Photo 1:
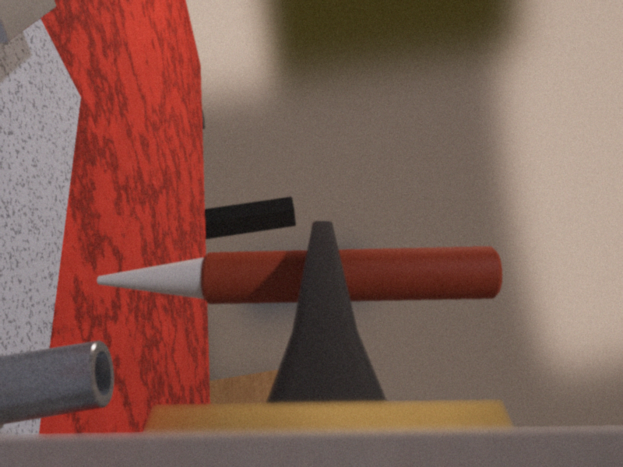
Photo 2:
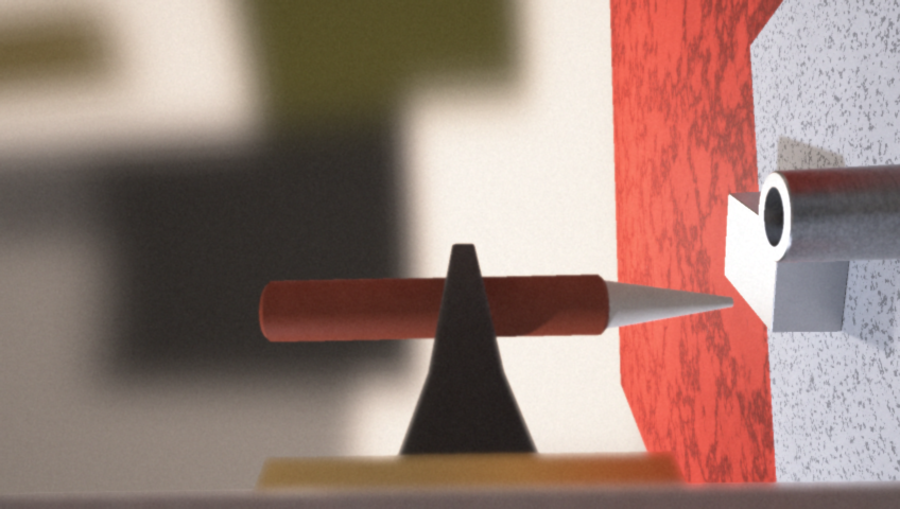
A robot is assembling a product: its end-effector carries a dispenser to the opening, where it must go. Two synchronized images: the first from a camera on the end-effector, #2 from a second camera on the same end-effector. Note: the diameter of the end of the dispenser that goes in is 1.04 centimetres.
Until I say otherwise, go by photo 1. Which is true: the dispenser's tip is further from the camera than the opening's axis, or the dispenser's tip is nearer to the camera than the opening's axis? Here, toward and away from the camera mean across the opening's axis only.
Nearer
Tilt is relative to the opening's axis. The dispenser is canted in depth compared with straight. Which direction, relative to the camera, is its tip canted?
Away from the camera
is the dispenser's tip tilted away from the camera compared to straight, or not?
yes
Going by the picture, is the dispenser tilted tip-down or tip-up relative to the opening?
tip-up
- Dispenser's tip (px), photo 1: (98, 280)
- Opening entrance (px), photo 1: (103, 373)
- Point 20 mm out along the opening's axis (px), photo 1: (182, 360)
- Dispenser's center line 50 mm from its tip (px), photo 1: (300, 276)
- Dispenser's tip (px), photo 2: (731, 301)
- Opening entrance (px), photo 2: (773, 216)
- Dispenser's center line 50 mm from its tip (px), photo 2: (491, 306)
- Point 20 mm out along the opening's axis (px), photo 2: (658, 221)
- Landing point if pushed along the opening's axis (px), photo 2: (747, 301)
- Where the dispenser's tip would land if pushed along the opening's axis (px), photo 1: (85, 282)
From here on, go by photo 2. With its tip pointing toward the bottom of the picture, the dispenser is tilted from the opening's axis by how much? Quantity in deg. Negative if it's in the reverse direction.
0
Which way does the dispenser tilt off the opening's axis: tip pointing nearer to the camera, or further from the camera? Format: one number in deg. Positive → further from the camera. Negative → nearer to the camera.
9
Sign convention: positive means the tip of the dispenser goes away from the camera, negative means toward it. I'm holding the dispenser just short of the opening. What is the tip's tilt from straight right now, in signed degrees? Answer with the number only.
9
